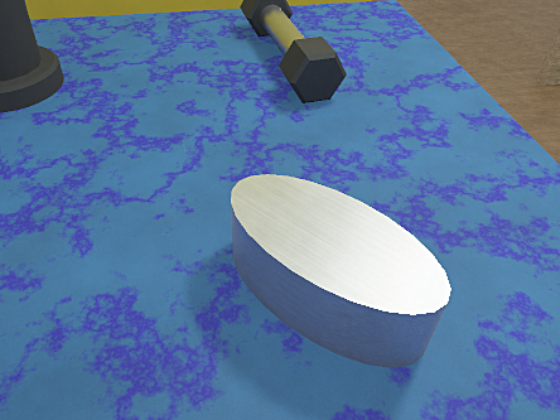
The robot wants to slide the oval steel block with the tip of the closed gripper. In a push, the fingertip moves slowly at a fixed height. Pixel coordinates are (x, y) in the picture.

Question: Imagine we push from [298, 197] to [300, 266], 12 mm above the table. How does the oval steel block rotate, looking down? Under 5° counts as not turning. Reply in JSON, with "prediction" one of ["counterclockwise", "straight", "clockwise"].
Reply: {"prediction": "counterclockwise"}
